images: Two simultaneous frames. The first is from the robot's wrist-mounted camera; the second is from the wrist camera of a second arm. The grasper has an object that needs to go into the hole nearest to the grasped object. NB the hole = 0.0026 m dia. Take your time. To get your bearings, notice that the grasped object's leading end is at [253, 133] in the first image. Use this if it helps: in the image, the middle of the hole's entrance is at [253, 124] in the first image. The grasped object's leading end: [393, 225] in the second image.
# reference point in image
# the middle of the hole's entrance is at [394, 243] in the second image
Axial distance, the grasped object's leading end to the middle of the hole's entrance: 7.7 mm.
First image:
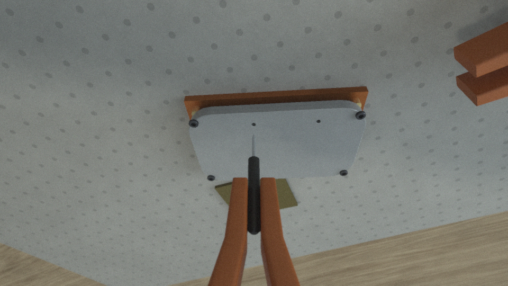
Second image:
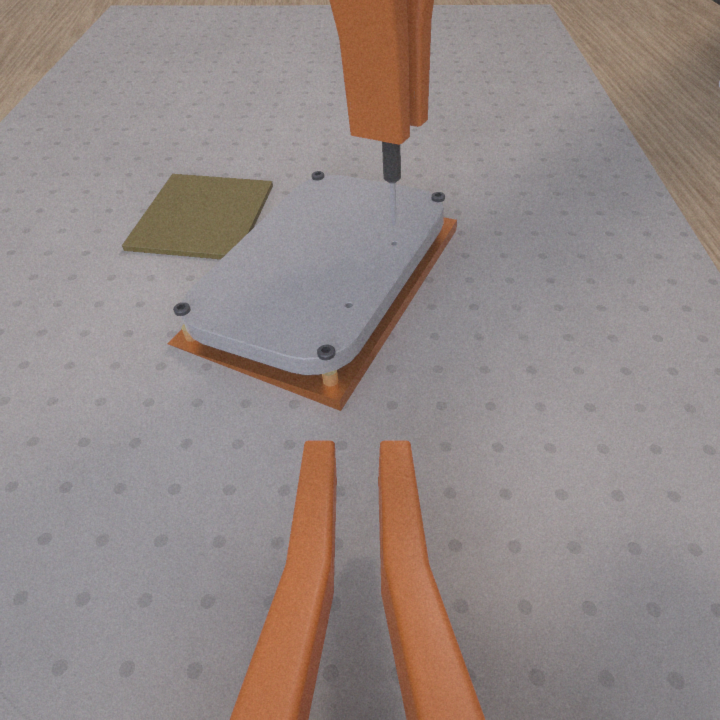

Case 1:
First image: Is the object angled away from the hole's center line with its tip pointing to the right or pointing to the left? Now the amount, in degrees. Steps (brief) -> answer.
Tip at [253, 133]
50 mm back along its center line: [254, 211]
If it were straight, that would be at [253, 211]
The difference has a component of 0.4 px to the right
At about 2.14 px/mm, that's 0.4 / 2.14 = 0.2 mm
Its tail end leans asin(0.2 / 50) = 0° that way
So: 0°
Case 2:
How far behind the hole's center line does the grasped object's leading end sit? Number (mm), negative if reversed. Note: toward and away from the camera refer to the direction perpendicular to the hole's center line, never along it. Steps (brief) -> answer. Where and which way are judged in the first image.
The first image: tip at [253, 133], hole at [253, 124]
The second image: tip at [393, 225], hole at [394, 243]
Let g be the gap along the axis, d the offset away from the first image's camera, and s the offset to the right in the first image
s ≈ 0.1 mm
In the first image it looks 5.4 mm out along the axis: 0.7 g + 0.71 d = 5.4
In the second image it looks -0.1 mm across the axis (right is positive): -0.88 d - 0.48 s = -0.1
Solving: g = 7.7 mm, d = 0.1 mm
So: +0.1
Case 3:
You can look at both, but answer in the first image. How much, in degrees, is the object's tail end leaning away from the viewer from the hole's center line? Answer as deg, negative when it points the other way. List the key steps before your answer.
If it were straight, the object would be seen about 46° from end-on
It's seen about 46° from end-on
Its tail end leans 46 - 46 = 0°
So: 0
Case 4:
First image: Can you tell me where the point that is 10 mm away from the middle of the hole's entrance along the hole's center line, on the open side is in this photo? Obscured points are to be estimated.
[253, 136]
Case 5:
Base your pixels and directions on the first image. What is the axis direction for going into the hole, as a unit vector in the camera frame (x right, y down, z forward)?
[0.00, -0.75, 0.67]
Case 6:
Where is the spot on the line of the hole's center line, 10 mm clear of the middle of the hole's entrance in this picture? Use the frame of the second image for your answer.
[393, 220]
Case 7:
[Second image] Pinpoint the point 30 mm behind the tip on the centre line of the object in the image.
[391, 147]
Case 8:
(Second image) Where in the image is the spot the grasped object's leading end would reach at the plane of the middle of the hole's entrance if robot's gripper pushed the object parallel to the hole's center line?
[394, 243]
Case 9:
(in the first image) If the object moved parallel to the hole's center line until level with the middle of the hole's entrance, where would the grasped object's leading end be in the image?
[253, 124]
